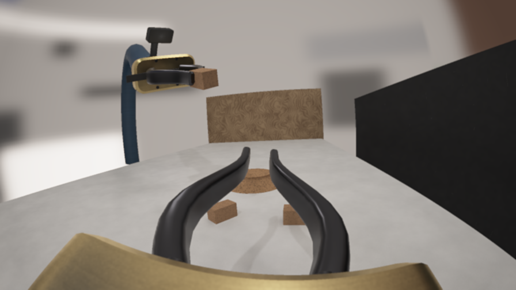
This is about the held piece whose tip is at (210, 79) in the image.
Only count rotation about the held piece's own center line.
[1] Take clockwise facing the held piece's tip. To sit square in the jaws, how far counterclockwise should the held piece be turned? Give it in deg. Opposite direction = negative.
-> -7
